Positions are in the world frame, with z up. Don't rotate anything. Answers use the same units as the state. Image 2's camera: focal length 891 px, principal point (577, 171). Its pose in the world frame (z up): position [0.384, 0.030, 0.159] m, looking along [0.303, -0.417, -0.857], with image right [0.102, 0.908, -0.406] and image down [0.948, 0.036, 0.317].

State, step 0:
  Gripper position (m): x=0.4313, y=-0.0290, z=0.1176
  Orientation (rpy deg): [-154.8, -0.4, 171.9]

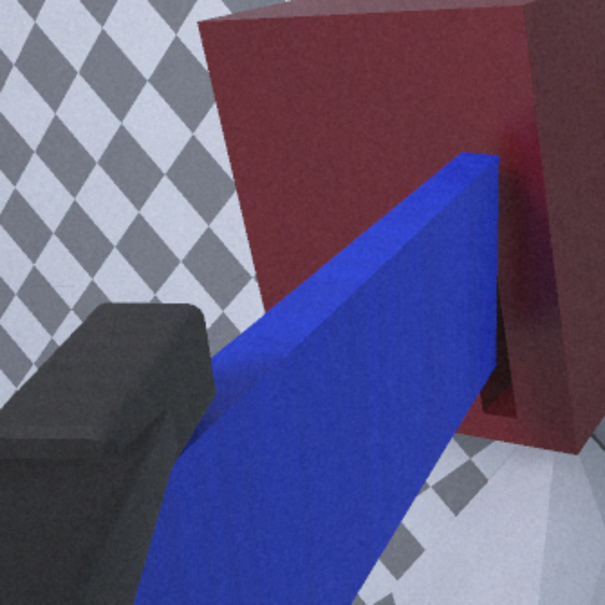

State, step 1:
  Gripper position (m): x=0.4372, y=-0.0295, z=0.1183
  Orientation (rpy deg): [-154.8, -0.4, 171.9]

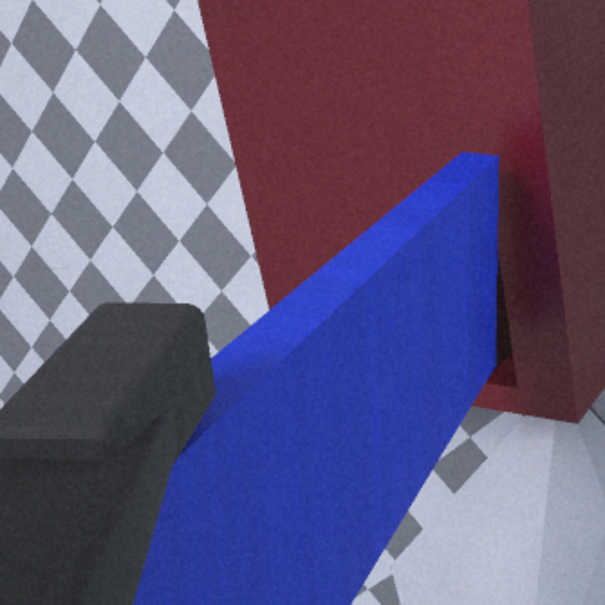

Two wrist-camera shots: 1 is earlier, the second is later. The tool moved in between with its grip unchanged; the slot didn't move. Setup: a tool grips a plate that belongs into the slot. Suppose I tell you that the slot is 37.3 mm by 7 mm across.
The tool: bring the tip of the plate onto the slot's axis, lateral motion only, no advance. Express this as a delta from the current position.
x=0.0083, y=-0.0040, z=0.0000
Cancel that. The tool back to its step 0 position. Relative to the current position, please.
x=-0.0059, y=0.0005, z=-0.0007
